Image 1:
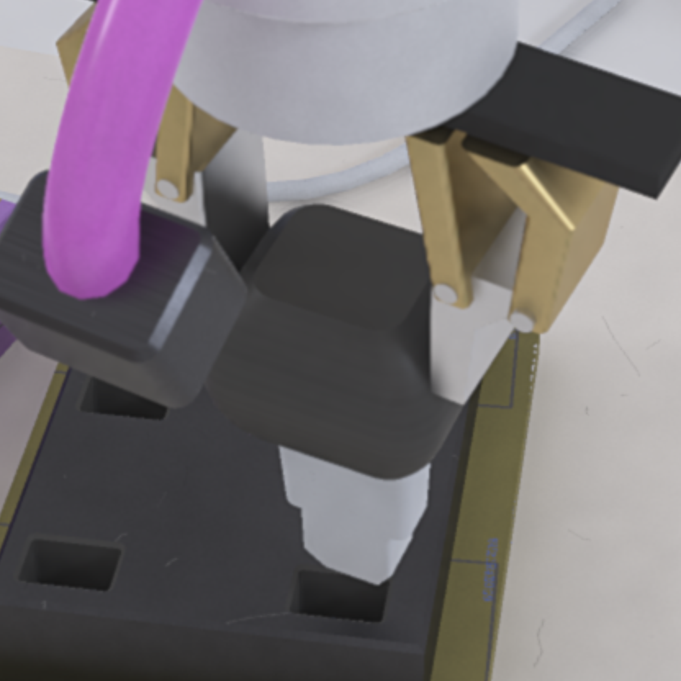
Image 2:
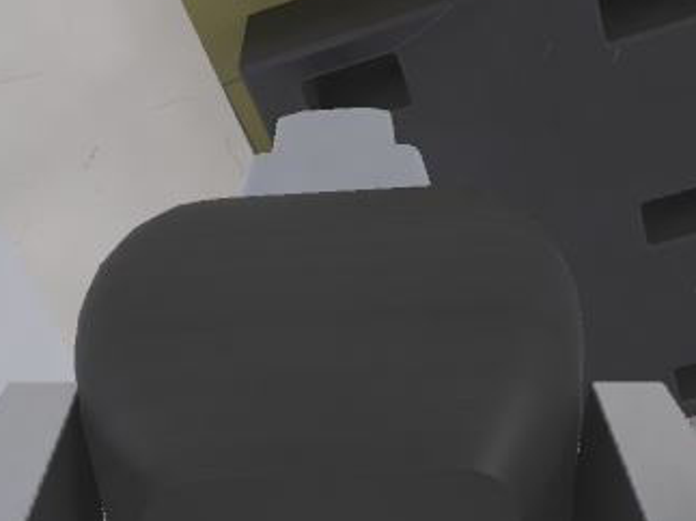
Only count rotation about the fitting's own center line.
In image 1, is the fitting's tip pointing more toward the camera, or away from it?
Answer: Away
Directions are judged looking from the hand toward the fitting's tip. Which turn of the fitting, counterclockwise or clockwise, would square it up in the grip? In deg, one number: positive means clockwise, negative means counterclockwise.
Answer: 3.9
